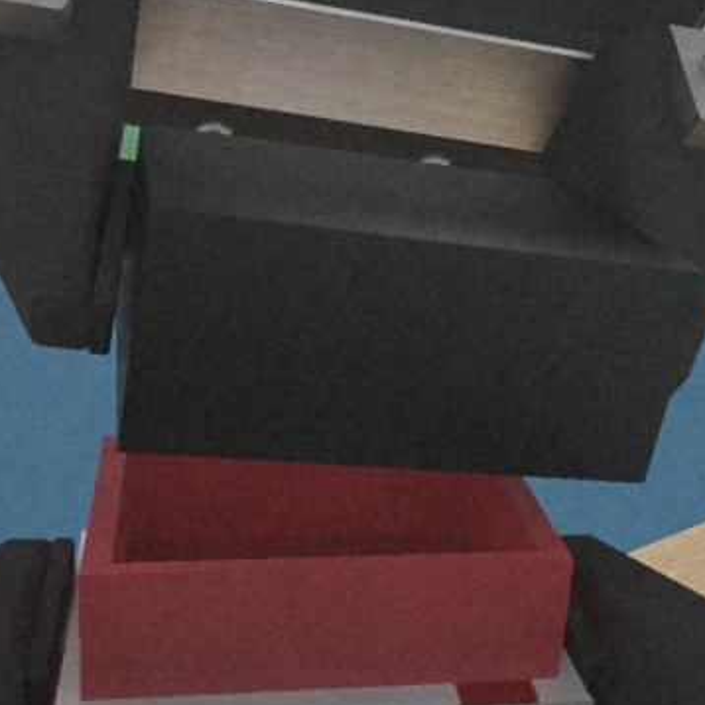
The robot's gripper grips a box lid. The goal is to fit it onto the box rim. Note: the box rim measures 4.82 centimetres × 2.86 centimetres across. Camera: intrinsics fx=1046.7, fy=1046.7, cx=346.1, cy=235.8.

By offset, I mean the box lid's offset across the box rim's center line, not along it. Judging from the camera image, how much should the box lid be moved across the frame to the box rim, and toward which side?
3.9 mm toward the left

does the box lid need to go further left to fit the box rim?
yes

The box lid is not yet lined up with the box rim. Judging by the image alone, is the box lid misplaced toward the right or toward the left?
Toward the right

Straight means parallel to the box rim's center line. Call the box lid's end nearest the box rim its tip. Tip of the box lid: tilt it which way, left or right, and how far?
7° to the right

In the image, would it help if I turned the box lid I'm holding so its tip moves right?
Yes

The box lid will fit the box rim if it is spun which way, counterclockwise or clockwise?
clockwise

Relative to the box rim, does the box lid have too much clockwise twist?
No.

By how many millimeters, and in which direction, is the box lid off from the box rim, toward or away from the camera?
4.4 mm away from the camera

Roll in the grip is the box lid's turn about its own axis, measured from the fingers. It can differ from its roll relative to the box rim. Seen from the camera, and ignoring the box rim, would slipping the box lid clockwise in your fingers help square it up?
Yes
